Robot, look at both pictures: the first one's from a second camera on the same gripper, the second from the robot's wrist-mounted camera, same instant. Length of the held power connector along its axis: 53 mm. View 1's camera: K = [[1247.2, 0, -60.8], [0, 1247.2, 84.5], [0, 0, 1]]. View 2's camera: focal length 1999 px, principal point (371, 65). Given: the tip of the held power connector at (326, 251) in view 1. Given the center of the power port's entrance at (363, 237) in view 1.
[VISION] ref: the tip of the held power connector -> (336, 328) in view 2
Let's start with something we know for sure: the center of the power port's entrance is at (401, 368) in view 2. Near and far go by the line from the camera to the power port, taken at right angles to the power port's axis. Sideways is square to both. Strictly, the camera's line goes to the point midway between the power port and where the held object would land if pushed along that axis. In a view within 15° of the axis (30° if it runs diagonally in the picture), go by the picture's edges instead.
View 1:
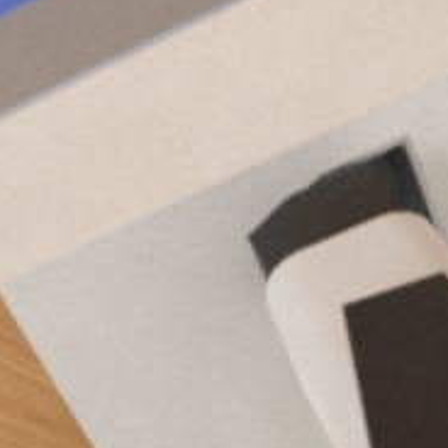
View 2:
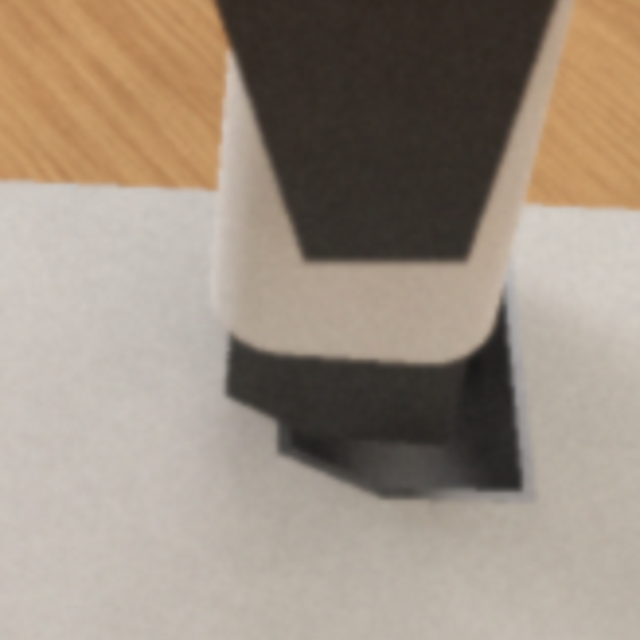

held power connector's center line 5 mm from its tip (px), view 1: (343, 278)
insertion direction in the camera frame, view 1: [-0.09, -0.45, 0.89]
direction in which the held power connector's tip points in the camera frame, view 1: [-0.10, -0.44, 0.89]
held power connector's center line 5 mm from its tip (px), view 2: (344, 282)
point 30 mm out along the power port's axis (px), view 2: (462, 62)
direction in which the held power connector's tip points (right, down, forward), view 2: [-0.11, 0.70, 0.71]
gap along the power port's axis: 2 mm
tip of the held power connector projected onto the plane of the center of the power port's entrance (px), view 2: (334, 343)
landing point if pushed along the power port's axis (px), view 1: (320, 242)
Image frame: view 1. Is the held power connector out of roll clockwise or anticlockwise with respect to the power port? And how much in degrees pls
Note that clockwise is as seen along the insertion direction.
2° clockwise
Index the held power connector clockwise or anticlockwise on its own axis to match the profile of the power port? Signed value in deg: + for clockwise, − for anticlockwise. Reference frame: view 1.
-2
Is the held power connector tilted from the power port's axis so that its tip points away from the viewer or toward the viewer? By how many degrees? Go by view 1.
0°
